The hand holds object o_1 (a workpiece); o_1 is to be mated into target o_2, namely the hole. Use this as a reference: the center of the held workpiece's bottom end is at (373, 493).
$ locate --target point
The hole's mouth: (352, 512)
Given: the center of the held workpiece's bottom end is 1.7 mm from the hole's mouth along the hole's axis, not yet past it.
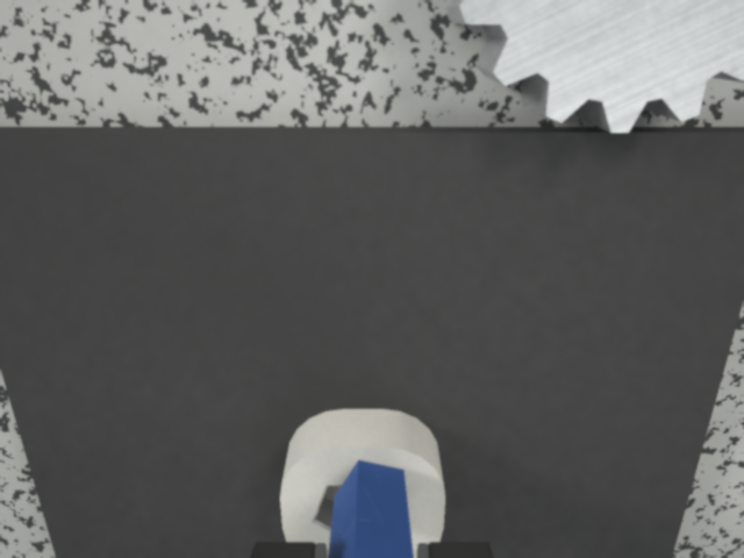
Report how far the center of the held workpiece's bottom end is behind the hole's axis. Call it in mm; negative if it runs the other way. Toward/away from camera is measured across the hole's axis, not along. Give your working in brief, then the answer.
Tip at (373, 493), hole at (352, 512)
Gap along the axis ≈ 1.7 mm
Pushed straight in, it lands at (373, 487)
Its miss has a component of 25.2 px toward the viewer
Scale that way ≈ 3.87 px/mm
Offset = 25.2 / 3.87 = 6.5 mm
Answer: -6.5
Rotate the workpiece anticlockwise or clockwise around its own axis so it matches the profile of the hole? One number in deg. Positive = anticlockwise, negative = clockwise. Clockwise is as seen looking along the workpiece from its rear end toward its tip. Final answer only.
13
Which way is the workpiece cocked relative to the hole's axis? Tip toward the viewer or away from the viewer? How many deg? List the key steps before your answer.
If it were straight, the workpiece would be seen about 43° from end-on
It's seen about 31° from end-on
Its rear end leans 43 - 31 = 12° toward the viewer, so its tip points away from the viewer
Answer: 12° away
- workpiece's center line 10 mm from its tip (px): (374, 524)
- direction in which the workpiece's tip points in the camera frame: [0.00, -0.19, 0.98]
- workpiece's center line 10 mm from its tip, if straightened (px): (374, 534)
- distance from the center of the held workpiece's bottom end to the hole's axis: 7.7 mm
